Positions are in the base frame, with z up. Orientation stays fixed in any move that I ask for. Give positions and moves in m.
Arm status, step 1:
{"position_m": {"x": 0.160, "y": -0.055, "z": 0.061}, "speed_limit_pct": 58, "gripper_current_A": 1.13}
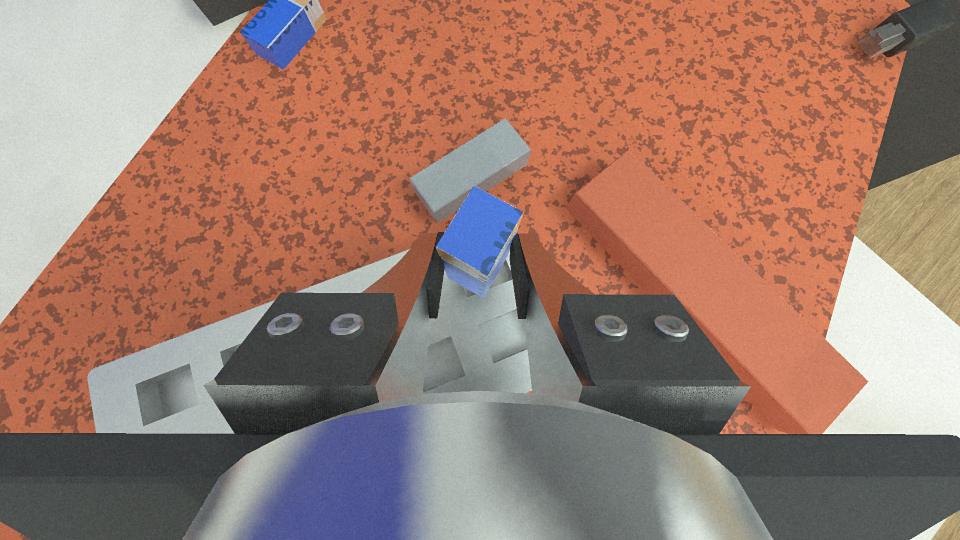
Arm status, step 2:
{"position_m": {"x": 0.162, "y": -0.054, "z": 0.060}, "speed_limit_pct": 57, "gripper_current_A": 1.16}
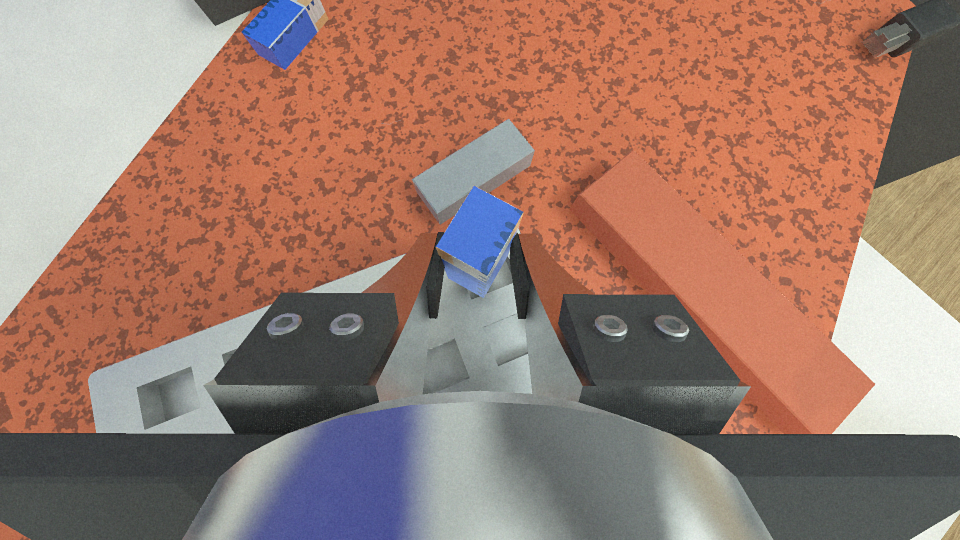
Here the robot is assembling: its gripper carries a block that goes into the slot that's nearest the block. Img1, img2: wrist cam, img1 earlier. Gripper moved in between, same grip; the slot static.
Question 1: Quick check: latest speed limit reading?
57%

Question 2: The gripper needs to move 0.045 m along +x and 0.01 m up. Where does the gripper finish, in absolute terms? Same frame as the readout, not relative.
{"x": 0.207, "y": -0.054, "z": 0.070}

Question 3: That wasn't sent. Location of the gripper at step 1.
{"x": 0.160, "y": -0.055, "z": 0.061}
